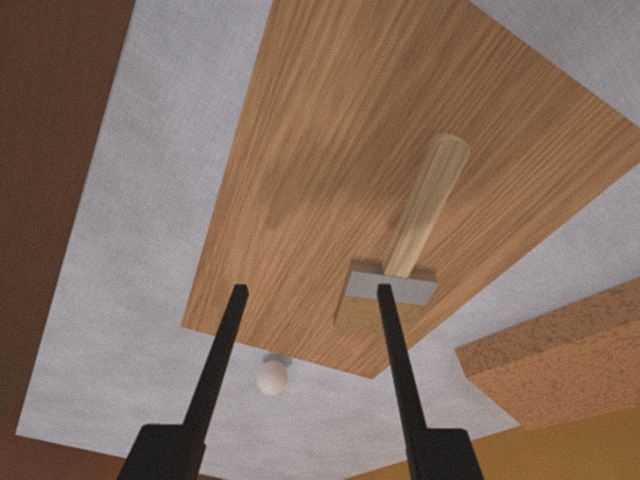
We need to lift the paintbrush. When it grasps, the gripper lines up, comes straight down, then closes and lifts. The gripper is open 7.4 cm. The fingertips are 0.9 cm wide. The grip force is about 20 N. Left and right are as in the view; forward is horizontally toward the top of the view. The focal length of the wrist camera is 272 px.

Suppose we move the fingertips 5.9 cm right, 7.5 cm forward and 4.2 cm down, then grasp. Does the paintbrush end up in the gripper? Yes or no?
No
